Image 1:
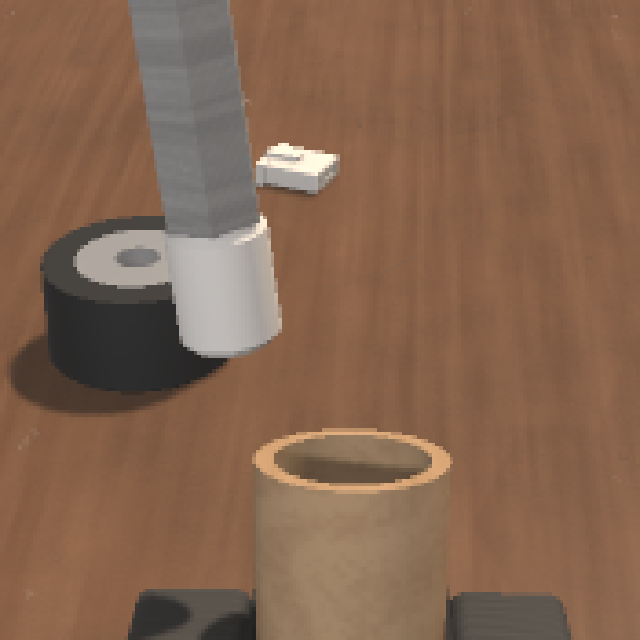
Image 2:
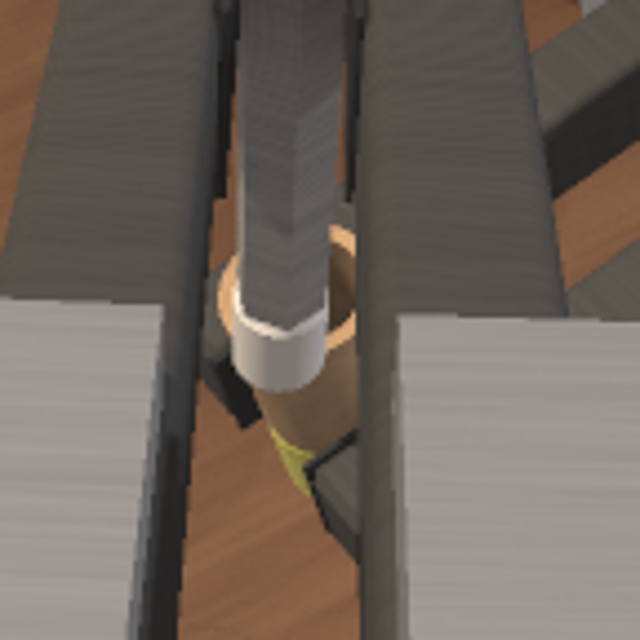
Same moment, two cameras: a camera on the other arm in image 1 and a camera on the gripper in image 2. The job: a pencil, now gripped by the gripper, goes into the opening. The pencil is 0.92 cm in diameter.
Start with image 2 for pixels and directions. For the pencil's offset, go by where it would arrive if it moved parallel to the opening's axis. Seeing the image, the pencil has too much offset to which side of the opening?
The left
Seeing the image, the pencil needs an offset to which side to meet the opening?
The right
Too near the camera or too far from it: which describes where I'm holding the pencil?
Too near the camera.
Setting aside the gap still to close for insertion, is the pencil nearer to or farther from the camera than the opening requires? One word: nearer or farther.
nearer
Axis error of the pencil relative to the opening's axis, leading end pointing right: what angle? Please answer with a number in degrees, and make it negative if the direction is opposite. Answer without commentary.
-13
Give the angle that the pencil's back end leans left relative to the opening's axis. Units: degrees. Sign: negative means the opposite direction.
-13
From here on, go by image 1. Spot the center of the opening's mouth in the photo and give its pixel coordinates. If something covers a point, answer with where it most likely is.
(352,458)
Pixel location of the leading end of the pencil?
(232,340)
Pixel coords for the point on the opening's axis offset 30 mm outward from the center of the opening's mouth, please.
(357,119)
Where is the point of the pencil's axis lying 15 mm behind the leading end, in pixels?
(208,187)
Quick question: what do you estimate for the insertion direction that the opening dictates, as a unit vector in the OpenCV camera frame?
[-0.02, 0.88, 0.48]
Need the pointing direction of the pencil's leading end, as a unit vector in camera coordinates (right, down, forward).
[0.10, 0.77, 0.63]
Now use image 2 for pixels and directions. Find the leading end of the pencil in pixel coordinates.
(278,357)
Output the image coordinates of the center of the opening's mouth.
(297,289)
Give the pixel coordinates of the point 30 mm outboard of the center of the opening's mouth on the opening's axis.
(235,121)
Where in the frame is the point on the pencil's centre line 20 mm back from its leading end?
(283,243)
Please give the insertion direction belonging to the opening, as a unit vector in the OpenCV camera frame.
[0.19, 0.60, 0.78]
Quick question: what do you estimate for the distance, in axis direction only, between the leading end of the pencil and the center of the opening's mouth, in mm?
8.6
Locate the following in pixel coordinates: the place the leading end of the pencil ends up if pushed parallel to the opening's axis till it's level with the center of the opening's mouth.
(296,399)
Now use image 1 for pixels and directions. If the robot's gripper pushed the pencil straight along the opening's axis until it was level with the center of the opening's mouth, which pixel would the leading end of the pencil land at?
(233,430)
